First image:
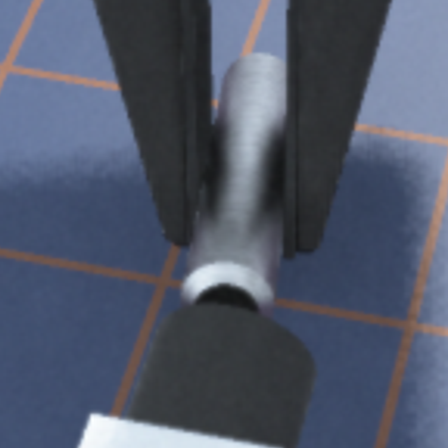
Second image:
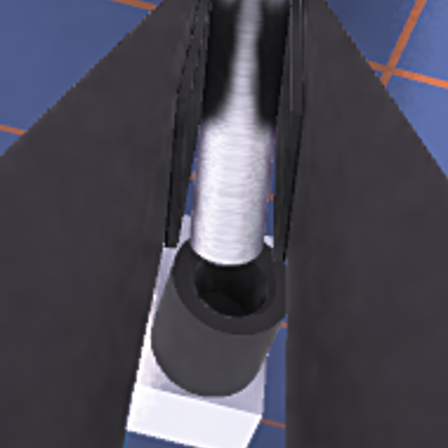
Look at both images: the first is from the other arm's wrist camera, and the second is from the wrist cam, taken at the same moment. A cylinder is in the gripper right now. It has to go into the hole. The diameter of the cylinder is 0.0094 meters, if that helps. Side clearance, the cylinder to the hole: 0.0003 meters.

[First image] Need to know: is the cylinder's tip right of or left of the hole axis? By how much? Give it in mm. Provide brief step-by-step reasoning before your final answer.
Leading end at (226, 311), hole at (235, 358)
Gap along the axis ≈ 5.3 mm
Pushed straight in, it lands at (212, 353)
Its miss has a component of 23.7 px left
Scale that way ≈ 10.41 px/mm
Offset = 23.7 / 10.41 = 2.3 mm
Answer: 2.3 mm left
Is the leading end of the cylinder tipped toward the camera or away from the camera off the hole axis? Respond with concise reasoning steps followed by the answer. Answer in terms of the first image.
Leading end at (226, 311)
30 mm back along its center line: (250, 157)
If it were straight, that would be at (296, 98)
The difference has a component of 59.4 px away from the camera
At about 6.36 px/mm, that's 59.4 / 6.36 = 9.3 mm
Its back end leans asin(9.3 / 30) = 18° that way, so its leading end points toward the camera
Answer: Toward
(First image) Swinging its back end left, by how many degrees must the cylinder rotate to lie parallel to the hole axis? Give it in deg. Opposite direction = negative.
-6
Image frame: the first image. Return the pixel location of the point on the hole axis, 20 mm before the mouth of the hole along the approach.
(284, 206)
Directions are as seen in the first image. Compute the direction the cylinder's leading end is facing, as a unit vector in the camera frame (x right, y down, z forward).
[-0.02, 0.69, -0.72]
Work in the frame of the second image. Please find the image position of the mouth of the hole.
(232, 278)
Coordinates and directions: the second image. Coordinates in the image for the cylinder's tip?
(225, 250)
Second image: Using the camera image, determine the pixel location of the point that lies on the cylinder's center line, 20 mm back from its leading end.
(239, 109)
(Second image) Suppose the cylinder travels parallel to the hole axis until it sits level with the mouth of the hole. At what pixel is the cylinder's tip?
(215, 275)
